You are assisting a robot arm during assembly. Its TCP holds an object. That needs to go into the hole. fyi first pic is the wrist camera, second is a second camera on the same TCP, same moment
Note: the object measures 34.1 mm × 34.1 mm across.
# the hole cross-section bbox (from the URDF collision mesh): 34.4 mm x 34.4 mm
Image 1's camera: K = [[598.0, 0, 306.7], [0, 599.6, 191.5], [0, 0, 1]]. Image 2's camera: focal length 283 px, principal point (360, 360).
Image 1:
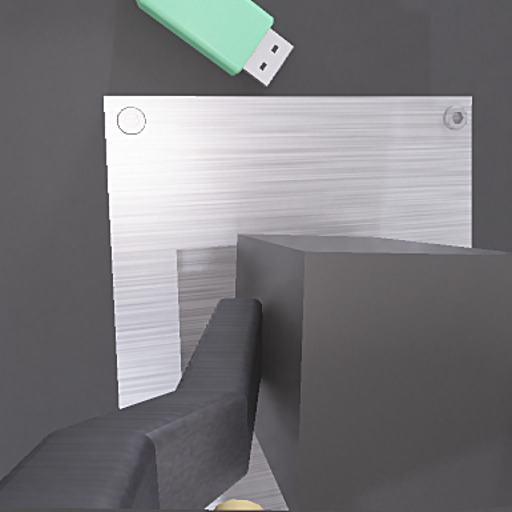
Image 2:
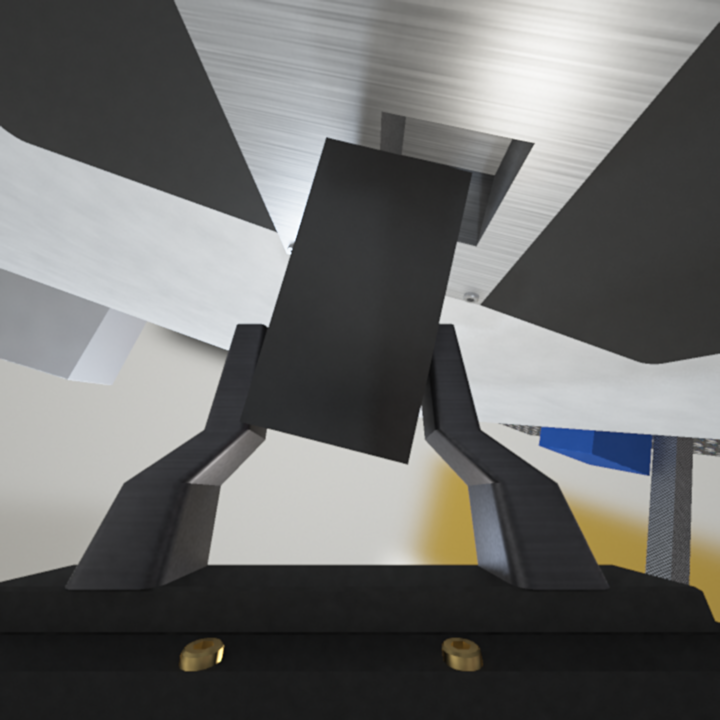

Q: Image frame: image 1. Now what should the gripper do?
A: Swing the object's tail end 4° right and 6° toward the bottom of the picture, pivoting on its leading end. Turn it 5° counterclockwise, as seen from its tail end. Move the object 12.0 mm left and 2.4 mm toward the bottom of the picture. Then push it straight in.
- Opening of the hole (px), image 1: (251, 314)
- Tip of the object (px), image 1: (306, 307)
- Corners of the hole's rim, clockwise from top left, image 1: (176, 249), (317, 239), (319, 373), (182, 393)
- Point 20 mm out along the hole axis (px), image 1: (272, 340)
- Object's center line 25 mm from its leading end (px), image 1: (336, 326)
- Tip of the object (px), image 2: (389, 205)
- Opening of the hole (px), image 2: (437, 191)
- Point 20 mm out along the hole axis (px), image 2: (419, 251)
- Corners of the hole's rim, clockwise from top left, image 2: (381, 111), (535, 142), (476, 246), (377, 221)
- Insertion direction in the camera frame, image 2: [0.31, -0.92, 0.24]
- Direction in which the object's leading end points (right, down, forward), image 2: [0.24, -0.96, 0.13]
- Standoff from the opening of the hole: 6.2 mm
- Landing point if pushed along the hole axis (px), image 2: (395, 188)
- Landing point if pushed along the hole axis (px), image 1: (298, 300)
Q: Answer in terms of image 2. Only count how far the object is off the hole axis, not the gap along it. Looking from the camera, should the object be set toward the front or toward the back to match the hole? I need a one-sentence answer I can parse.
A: It should be set toward the front.
